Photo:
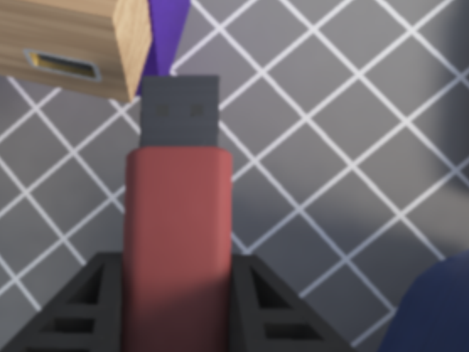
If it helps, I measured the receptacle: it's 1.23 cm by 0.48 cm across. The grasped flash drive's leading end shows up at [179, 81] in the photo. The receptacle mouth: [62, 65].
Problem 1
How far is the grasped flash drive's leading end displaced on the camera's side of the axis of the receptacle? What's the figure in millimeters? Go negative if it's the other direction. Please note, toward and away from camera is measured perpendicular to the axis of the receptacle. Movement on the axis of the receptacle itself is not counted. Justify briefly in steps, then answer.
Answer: Tip at [179, 81], receptacle at [62, 65]
Gap along the axis ≈ 3.0 mm
Pushed straight in, it lands at [185, 63]
Its miss has a component of 41.9 px closer to the camera
Scale that way ≈ 2.8 px/mm
Offset = 41.9 / 2.8 = 15.0 mm
Answer: 15.0
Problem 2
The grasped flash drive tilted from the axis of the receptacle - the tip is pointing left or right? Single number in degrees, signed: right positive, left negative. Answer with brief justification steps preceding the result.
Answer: Tip at [179, 81]
30 mm back along its center line: [175, 269]
If it were straight, that would be at [125, 262]
The difference has a component of 48.4 px right
At about 6.42 px/mm, that's 48.4 / 6.42 = 7.5 mm
Its rear end leans asin(7.5 / 30) = 14° that way, so its tip points left
Answer: -14
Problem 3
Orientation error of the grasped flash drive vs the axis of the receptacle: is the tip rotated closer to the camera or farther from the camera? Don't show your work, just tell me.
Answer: Farther
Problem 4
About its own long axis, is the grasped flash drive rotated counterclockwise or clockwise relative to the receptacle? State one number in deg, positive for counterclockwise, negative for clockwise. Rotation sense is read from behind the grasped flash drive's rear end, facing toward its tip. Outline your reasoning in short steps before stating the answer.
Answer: Across its tip, its midline runs from [141, 81] to [218, 81]
Matched to the receptacle, that would run from [141, 83] to [218, 79]
So it's rolled about 4° clockwise
Answer: -4
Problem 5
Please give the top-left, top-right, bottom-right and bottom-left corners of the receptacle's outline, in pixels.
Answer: [27, 51], [92, 65], [97, 78], [34, 65]
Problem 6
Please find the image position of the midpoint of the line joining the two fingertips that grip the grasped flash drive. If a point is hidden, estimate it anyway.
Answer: [174, 272]
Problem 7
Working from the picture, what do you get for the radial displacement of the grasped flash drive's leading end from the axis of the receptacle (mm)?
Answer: 24.6 mm
